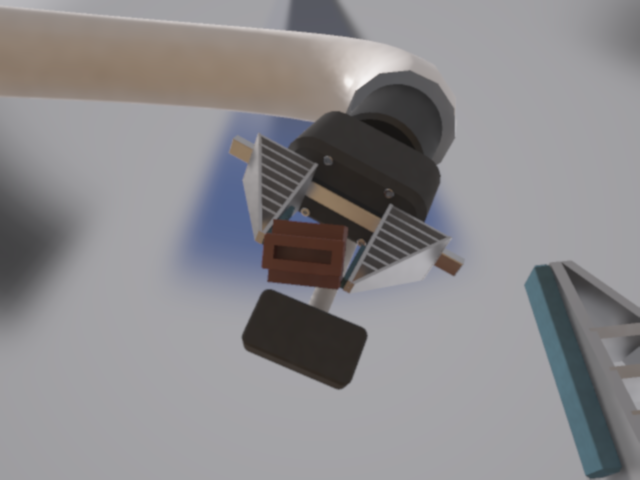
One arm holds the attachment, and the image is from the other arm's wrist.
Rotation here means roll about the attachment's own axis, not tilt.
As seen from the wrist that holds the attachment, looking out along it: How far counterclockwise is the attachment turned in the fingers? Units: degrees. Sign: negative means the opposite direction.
-23

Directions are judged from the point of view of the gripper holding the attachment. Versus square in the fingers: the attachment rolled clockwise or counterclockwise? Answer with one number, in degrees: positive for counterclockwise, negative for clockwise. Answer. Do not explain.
-23
